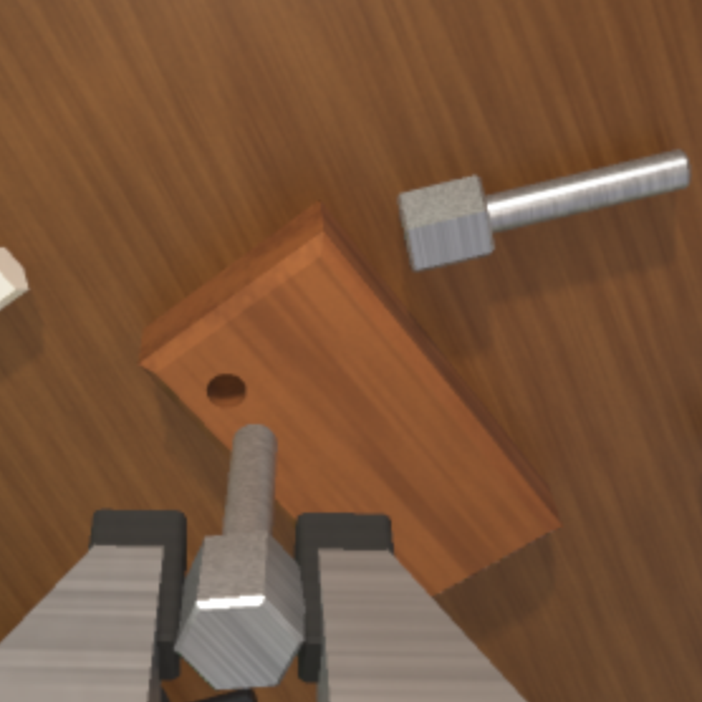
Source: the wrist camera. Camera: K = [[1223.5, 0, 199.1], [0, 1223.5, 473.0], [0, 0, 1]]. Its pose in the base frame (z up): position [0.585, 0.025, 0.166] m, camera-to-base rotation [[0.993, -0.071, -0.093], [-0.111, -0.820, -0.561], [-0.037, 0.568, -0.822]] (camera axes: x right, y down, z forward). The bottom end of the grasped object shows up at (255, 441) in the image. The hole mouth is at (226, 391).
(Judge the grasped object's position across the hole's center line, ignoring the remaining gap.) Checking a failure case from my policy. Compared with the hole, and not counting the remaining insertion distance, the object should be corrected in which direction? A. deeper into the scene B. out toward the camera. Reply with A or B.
A
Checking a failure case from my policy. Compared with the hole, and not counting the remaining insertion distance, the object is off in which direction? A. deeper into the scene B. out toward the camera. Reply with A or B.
B
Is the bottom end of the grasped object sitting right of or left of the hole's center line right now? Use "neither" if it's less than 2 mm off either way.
right
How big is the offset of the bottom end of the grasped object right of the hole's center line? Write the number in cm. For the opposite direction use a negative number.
0.39
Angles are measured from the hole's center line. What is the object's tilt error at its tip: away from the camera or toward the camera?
The tip is off by 3° away from the camera.
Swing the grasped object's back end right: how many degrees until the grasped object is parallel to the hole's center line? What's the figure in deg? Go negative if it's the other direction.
2
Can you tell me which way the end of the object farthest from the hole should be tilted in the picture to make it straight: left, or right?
Right
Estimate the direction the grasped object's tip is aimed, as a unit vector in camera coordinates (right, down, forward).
[0.08, -0.52, 0.85]
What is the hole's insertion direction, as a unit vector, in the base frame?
[0.00, 0.00, -1.00]
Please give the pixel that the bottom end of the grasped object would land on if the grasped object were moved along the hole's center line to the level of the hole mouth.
(255, 318)
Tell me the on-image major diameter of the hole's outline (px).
40 px
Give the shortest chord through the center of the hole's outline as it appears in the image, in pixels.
35 px
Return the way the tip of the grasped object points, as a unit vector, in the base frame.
[0.04, -0.06, -1.00]
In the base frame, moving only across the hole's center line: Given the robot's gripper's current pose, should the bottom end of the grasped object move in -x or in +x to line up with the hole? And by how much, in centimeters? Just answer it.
-x, 0.51 cm
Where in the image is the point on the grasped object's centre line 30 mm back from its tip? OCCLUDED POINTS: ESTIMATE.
(242, 594)
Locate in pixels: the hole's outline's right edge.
(246, 391)
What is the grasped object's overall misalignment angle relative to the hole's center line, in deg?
4°
